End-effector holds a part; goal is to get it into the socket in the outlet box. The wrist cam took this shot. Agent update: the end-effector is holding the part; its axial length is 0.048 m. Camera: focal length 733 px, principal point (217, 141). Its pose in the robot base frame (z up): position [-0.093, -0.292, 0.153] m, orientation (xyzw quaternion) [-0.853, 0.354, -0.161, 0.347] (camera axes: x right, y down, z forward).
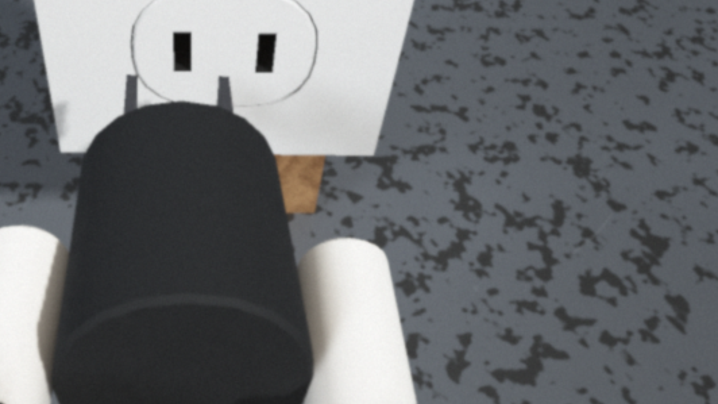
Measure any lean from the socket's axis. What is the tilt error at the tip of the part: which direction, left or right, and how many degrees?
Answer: Left, 2.4°
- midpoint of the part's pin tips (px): (177, 92)
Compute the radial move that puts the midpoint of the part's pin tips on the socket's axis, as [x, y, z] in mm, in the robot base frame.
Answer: [4.8, -4.8, -0.7]
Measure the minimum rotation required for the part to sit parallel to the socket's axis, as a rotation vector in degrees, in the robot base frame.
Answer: [5, -5, -2]
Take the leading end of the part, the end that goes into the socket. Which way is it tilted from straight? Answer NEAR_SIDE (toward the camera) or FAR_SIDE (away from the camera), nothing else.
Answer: FAR_SIDE
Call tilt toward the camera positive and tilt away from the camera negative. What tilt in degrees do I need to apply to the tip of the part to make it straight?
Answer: +7.7°
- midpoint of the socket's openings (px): (224, 52)
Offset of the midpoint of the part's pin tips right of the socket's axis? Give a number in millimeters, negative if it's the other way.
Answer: -7
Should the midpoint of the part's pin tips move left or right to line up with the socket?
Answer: right
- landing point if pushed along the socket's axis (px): (179, 48)
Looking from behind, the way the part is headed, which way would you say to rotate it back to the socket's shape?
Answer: Counterclockwise.
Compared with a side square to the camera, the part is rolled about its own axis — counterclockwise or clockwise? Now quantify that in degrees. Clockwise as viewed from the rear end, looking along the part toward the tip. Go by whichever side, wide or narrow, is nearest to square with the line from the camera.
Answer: 2.2° clockwise
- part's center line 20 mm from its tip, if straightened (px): (173, 201)
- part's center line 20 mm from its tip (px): (179, 185)
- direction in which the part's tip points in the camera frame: [-0.06, -0.61, 0.79]
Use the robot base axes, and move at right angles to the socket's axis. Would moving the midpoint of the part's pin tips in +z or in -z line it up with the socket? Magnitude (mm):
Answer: 1 mm -z
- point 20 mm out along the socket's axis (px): (226, 146)
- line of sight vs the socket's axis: 38.1°
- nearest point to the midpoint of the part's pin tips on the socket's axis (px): (225, 97)
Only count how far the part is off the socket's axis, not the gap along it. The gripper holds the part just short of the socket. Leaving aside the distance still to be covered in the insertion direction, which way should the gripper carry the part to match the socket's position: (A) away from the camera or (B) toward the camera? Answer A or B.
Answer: A
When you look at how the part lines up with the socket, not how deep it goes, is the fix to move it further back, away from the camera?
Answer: Yes
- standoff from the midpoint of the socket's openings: 10 mm
